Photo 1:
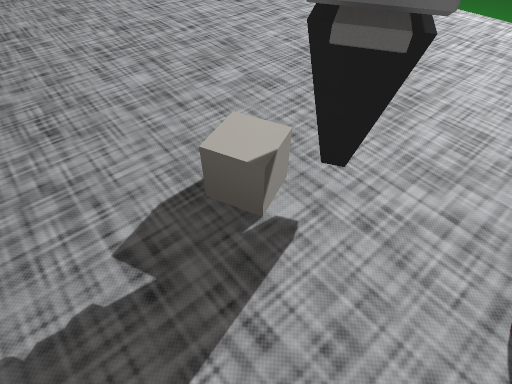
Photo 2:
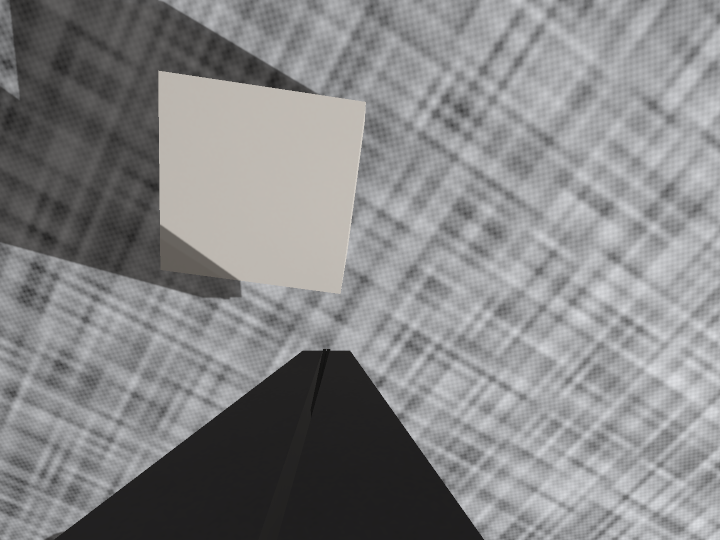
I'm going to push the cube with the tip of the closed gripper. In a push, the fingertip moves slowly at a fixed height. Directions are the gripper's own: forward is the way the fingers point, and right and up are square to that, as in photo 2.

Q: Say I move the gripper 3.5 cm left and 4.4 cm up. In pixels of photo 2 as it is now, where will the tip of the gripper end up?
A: [176, 208]

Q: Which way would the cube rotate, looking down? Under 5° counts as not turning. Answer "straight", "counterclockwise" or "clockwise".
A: clockwise

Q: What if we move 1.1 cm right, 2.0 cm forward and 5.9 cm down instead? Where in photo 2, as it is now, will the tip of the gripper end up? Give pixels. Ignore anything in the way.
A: [367, 482]

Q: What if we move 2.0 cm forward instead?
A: [333, 336]
